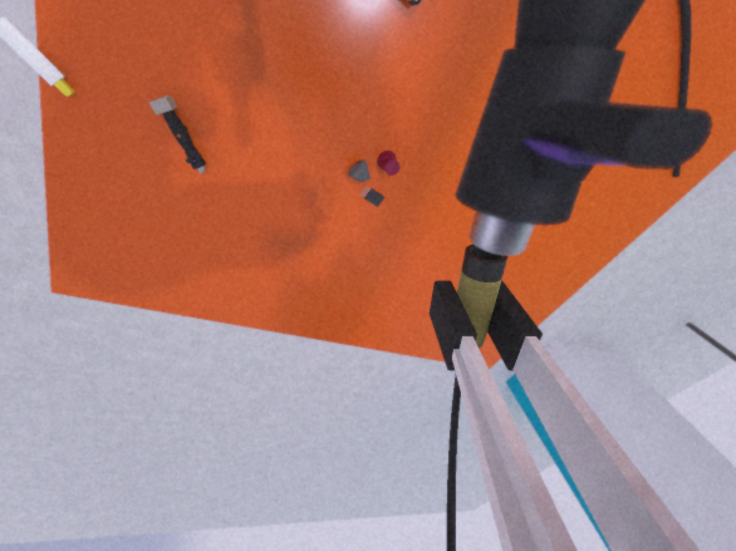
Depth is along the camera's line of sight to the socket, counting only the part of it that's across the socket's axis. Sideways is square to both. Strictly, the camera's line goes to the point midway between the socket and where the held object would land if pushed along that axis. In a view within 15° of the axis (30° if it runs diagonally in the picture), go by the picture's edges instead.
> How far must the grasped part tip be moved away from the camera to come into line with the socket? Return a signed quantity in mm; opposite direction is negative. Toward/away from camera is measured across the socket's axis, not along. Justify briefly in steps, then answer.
Tip at [495, 242], socket at [486, 252]
Gap along the axis ≈ 23.8 mm
Pushed straight in, it lands at [464, 365]
Its miss has a component of 107.2 px towards the camera
Scale that way ≈ 2.35 px/mm
Offset = 107.2 / 2.35 = 45.6 mm
Answer: 45.6

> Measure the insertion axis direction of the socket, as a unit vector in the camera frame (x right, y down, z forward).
[0.00, 0.88, 0.47]

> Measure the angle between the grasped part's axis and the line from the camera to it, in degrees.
66°

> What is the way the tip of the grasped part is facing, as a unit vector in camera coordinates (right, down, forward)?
[-0.06, 0.87, 0.50]

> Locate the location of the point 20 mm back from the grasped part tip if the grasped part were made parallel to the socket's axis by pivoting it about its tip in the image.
[538, 69]
